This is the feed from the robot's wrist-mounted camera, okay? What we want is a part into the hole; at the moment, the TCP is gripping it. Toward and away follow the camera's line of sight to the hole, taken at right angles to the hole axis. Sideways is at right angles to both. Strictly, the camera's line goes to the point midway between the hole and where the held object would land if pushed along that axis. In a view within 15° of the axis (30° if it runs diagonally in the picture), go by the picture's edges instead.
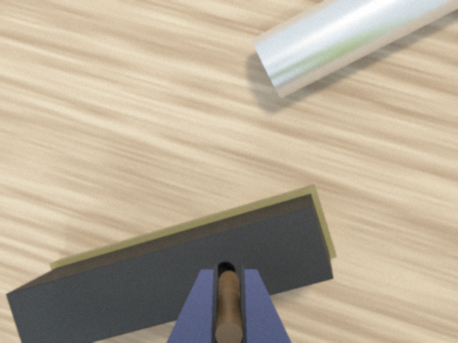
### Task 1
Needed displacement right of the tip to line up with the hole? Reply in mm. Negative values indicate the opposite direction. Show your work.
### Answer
Tip at (229, 280), hole at (225, 271)
Gap along the axis ≈ 9.0 mm
Pushed straight in, it lands at (234, 270)
Its miss has a component of 7.2 px right
Scale that way ≈ 4.28 px/mm
Offset = 7.2 / 4.28 = 1.7 mm
Answer: -1.7

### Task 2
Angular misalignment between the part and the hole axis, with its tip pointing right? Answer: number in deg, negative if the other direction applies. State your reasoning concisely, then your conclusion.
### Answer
Tip at (229, 280)
30 mm back along its center line: (229, 328)
If it were straight, that would be at (202, 329)
The difference has a component of 22.9 px right
At about 6.17 px/mm, that's 22.9 / 6.17 = 3.7 mm
Its rear end leans asin(3.7 / 30) = 7° that way, so its tip points left
Answer: -7

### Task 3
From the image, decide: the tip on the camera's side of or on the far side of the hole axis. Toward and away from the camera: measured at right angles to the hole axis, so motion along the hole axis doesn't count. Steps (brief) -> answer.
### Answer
Tip at (229, 280), hole at (225, 271)
Gap along the axis ≈ 9.0 mm
Pushed straight in, it lands at (234, 270)
Its miss has a component of 6.0 px towards the camera
Scale that way ≈ 4.13 px/mm
Offset = 6.0 / 4.13 = 1.5 mm
Answer: camera's side

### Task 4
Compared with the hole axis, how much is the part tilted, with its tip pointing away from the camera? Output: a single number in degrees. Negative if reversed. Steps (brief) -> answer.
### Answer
Tip at (229, 280)
30 mm back along its center line: (229, 328)
If it were straight, that would be at (202, 329)
The difference has a component of 13.9 px towards the camera
At about 5.86 px/mm, that's 13.9 / 5.86 = 2.4 mm
Its rear end leans asin(2.4 / 30) = 5° that way, so its tip points away from the camera
Answer: 5

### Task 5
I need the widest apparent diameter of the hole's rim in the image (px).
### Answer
19 px

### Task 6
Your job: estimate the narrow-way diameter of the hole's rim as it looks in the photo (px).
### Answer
19 px

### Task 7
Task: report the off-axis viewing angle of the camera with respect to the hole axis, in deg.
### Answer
17°

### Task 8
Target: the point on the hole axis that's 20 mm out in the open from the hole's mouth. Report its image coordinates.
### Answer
(210, 297)

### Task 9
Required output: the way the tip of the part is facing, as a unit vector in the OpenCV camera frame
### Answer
[0.00, -0.06, 1.00]
